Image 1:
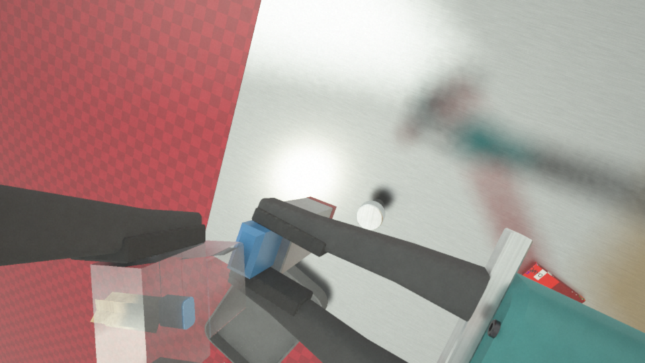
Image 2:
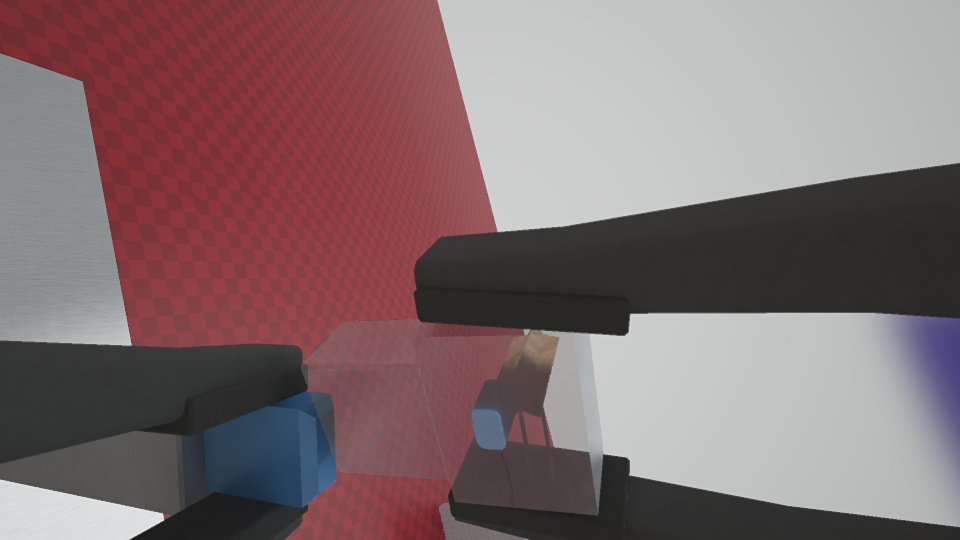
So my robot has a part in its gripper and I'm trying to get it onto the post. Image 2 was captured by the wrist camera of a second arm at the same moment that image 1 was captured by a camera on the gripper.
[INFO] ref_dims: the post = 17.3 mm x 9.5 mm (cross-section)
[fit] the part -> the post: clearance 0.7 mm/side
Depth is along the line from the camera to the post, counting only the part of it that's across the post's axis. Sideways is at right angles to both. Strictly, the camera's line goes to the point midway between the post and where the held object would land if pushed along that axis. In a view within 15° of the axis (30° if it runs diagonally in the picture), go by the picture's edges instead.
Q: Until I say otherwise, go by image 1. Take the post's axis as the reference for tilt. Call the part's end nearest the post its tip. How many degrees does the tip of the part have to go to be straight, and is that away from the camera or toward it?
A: 3°, away from the camera
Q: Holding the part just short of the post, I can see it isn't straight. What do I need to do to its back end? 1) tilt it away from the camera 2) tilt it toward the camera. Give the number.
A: 2
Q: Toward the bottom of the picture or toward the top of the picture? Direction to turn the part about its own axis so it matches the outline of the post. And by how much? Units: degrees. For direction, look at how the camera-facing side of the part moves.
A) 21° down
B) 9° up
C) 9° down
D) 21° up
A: A
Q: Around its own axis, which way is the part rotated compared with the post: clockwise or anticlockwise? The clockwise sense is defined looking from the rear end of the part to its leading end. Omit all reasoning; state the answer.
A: Anticlockwise
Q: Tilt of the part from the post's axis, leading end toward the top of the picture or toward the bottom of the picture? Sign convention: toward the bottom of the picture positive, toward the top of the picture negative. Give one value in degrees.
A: -3
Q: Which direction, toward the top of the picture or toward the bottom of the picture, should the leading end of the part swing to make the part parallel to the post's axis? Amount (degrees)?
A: Down, 3°
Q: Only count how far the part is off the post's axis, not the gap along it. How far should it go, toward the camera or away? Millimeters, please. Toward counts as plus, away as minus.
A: +8.6 mm
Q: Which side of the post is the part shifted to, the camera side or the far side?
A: The far side, 8.6 mm.
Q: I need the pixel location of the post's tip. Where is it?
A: (243, 251)
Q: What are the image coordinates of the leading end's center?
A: (225, 274)
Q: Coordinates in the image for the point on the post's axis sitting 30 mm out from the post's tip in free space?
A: (189, 274)
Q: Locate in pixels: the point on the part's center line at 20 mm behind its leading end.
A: (188, 295)
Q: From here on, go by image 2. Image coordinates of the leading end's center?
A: (341, 394)
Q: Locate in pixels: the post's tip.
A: (326, 449)
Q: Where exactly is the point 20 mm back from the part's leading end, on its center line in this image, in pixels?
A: (443, 397)
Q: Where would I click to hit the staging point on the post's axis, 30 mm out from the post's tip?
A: (487, 471)
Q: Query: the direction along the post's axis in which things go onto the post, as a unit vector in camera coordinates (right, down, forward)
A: [-0.94, 0.00, 0.33]
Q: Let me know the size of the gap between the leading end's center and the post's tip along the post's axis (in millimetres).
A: 1.5 mm
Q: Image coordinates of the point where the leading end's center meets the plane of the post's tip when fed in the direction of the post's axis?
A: (334, 394)
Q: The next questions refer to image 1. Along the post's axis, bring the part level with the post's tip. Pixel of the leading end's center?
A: (227, 272)
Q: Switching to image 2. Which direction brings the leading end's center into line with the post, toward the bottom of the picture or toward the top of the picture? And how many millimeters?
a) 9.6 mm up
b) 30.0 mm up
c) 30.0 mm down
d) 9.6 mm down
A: d
